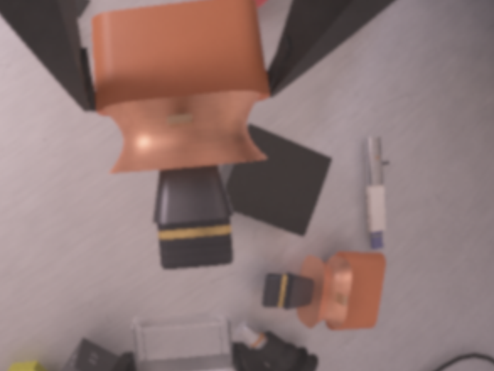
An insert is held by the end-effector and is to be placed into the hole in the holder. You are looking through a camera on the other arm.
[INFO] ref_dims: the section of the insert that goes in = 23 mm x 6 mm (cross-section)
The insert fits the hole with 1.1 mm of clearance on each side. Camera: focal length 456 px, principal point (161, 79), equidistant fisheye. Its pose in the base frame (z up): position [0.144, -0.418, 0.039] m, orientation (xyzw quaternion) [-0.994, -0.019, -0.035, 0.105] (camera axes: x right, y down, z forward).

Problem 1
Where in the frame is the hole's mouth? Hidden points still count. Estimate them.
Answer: (180, 320)

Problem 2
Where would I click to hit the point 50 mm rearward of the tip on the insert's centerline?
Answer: (183, 108)

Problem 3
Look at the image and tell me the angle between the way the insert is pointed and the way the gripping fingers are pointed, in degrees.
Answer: 73°

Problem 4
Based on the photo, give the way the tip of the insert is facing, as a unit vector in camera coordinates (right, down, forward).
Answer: [0.09, 0.98, -0.20]

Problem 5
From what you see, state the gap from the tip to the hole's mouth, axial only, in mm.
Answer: 18.4 mm

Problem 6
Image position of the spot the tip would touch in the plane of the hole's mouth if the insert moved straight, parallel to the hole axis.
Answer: (202, 320)

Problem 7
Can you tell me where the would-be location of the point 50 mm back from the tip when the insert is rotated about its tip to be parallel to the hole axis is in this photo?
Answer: (182, 109)

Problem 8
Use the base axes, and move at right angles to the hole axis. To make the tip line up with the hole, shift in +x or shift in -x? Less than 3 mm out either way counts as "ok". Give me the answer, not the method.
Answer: -x

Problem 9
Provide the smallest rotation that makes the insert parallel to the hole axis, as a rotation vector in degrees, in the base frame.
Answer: [0, 0, 0]

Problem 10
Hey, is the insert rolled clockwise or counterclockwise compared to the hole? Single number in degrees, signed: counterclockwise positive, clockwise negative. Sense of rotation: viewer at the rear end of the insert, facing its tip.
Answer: -4

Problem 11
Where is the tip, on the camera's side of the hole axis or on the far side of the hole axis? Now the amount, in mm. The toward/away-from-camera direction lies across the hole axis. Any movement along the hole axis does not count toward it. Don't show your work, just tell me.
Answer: Camera's side, 1.8 mm

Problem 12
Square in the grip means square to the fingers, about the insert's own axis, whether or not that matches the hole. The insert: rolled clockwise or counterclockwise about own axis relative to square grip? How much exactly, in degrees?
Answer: Clockwise, 10°

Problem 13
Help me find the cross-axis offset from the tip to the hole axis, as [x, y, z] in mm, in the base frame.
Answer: [-6.6, -0.8, -2.5]

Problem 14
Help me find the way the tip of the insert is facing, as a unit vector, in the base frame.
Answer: [0.12, -0.99, 0.00]

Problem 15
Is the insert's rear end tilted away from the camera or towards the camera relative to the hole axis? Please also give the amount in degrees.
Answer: 0°

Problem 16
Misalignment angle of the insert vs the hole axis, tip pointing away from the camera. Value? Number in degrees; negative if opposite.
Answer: 0

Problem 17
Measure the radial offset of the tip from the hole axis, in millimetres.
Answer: 7.1 mm

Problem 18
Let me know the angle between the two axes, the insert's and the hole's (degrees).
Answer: 0°
